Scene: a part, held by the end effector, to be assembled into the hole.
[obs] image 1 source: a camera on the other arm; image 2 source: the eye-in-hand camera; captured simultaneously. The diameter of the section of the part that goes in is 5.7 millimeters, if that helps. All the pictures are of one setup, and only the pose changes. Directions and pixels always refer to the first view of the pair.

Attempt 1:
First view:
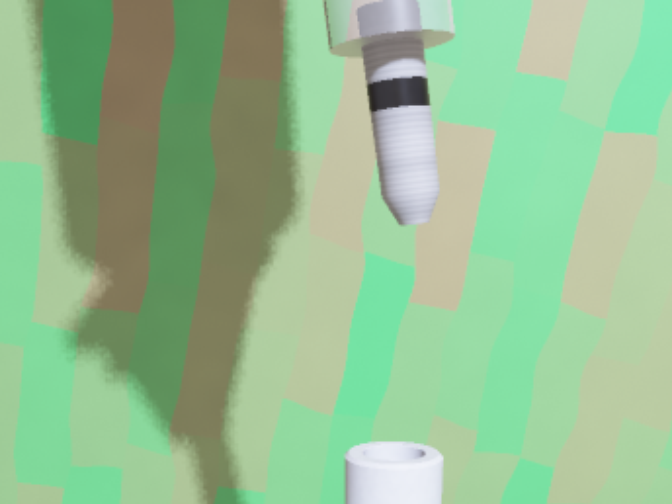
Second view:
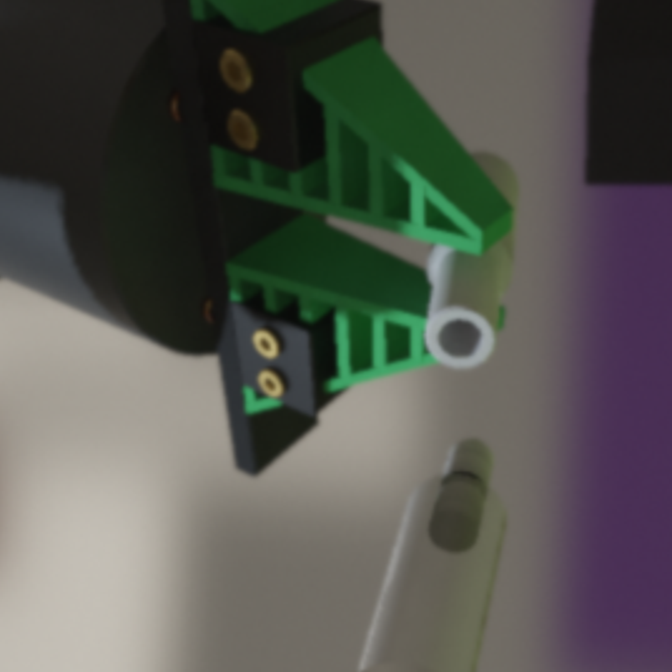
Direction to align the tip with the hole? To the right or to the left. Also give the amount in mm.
1.5 mm left

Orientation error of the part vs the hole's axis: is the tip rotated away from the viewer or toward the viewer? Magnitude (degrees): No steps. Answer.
3 degrees away

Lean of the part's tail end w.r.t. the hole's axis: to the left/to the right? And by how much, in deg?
9 degrees left
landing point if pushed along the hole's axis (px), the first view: (409, 444)

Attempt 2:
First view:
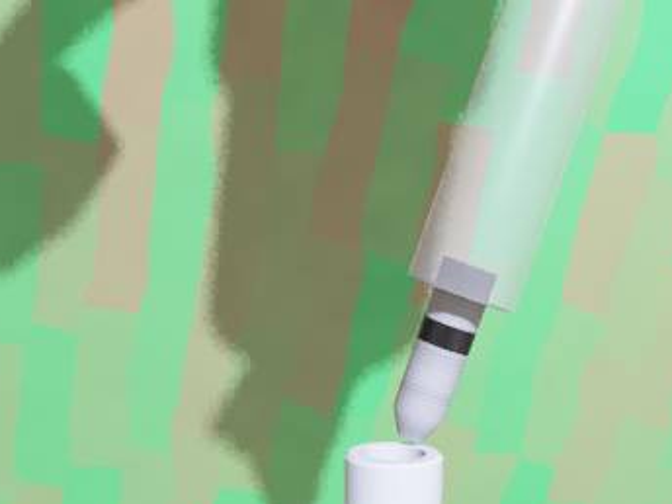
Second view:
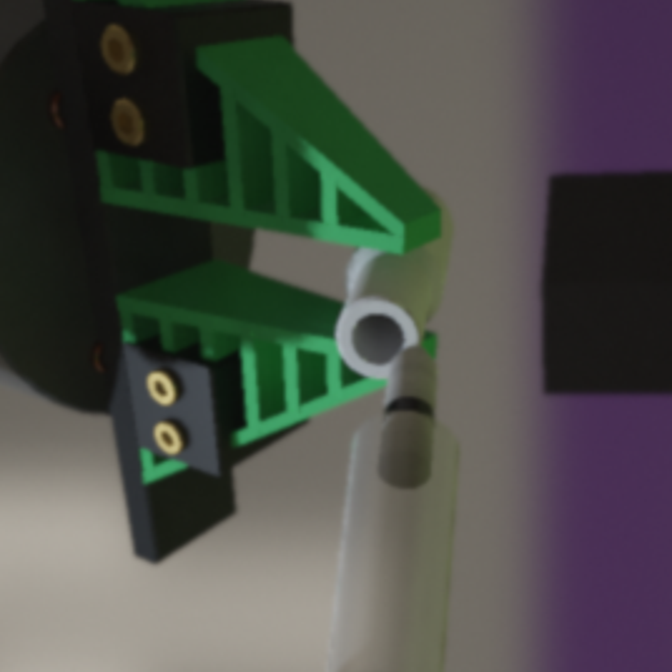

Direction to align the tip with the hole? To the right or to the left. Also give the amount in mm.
1.7 mm left

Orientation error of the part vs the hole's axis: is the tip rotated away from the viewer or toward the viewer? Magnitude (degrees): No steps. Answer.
0 degrees

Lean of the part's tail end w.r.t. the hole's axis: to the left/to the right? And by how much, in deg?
18 degrees right
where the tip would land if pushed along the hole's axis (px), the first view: (410, 442)

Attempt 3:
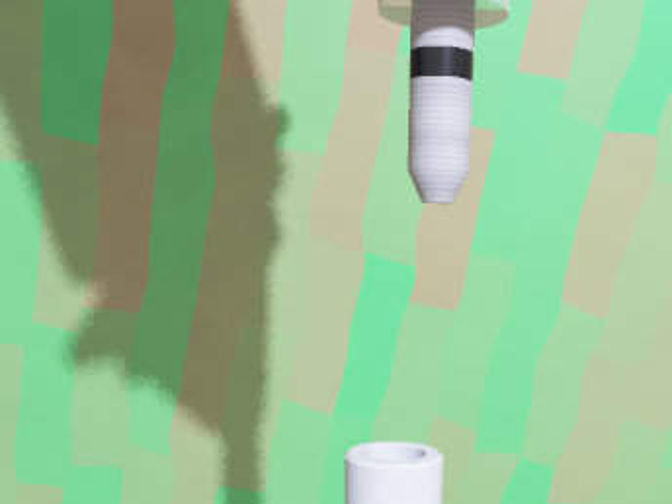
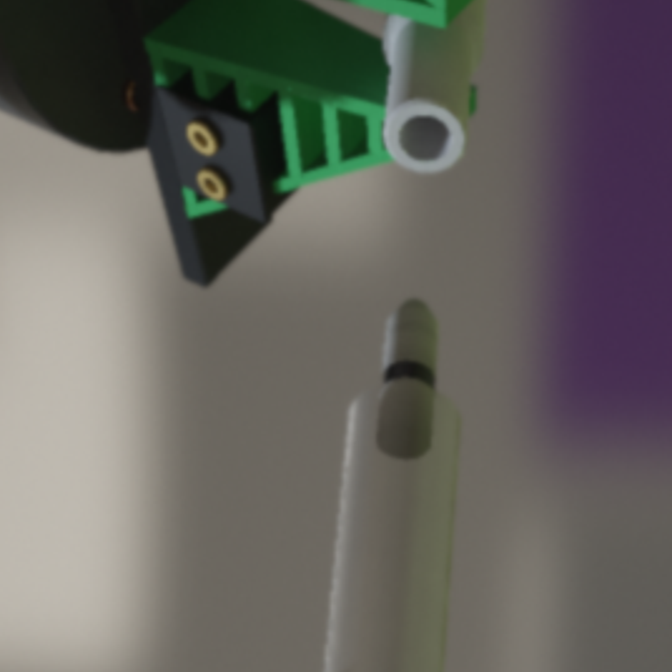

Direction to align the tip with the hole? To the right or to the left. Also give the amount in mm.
3.6 mm left

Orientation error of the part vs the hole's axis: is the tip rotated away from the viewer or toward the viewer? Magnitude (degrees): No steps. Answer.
0 degrees

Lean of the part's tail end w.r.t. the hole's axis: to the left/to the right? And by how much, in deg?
0 degrees
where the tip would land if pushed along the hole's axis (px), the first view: (429, 453)
